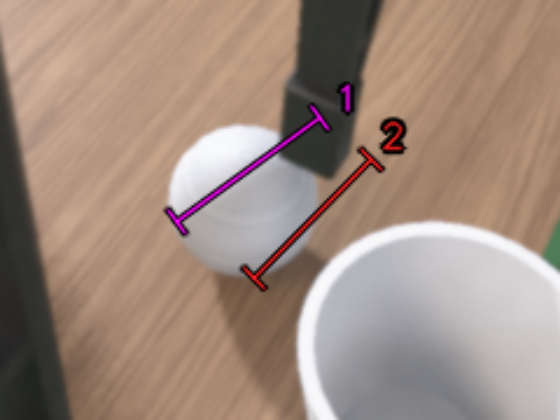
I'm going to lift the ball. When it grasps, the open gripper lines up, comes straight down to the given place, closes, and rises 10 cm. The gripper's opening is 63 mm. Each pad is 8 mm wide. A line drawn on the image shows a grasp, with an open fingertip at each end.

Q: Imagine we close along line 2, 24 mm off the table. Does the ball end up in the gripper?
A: No.
